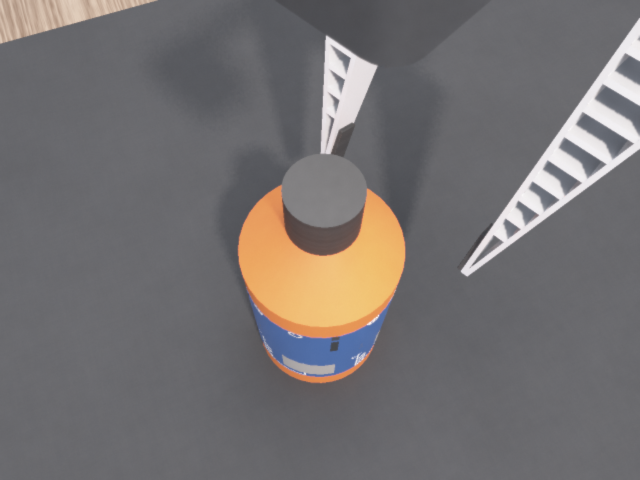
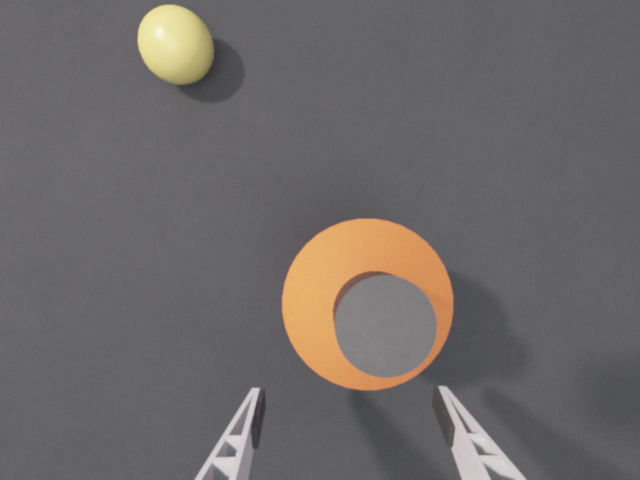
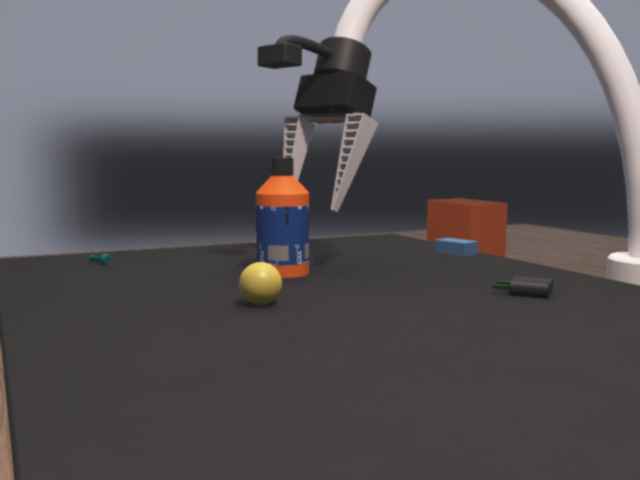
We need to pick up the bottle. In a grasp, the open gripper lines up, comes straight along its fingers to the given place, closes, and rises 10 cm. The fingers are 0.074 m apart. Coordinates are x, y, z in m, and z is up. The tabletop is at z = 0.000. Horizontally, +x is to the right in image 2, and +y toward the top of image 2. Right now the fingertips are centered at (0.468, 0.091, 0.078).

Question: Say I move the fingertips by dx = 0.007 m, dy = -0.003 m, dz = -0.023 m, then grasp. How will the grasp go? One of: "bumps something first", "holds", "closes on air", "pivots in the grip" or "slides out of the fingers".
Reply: closes on air

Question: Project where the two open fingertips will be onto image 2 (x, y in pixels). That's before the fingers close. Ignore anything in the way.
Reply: (287, 386) and (433, 384)

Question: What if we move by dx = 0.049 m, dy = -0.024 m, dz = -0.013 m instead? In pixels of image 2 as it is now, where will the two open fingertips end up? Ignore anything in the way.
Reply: (372, 439) and (528, 438)

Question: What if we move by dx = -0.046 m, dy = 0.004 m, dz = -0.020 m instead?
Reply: (179, 372) and (328, 371)

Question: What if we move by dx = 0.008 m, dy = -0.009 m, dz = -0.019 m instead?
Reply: (287, 401) and (438, 400)
